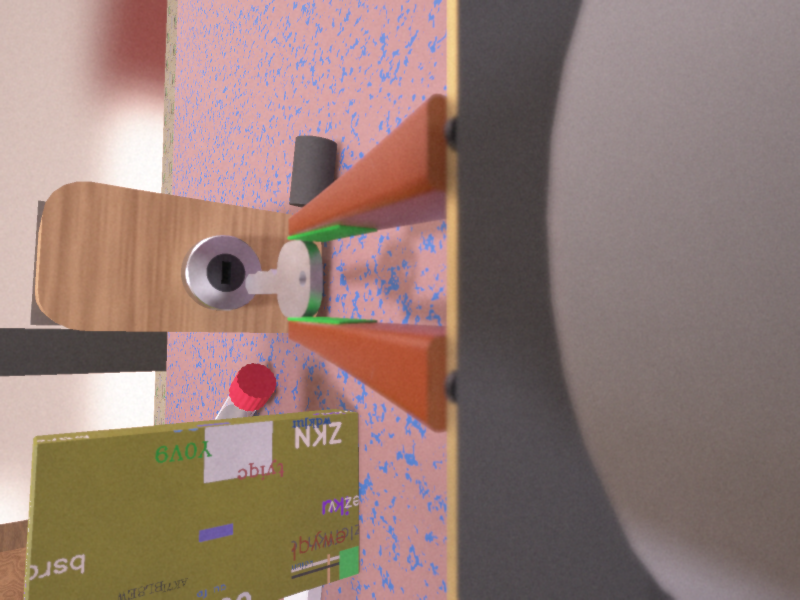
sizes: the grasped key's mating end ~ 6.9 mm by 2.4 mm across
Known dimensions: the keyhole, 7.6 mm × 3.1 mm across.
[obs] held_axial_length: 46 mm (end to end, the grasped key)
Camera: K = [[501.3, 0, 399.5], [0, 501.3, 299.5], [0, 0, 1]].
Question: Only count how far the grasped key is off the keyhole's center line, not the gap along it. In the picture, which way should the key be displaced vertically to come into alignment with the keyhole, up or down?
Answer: Up
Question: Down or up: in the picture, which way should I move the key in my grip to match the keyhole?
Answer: up
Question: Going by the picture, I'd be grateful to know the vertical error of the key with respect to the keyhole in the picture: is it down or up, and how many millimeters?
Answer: Down, 4.1 mm
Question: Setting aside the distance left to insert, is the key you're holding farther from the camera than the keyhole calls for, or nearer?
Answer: Farther
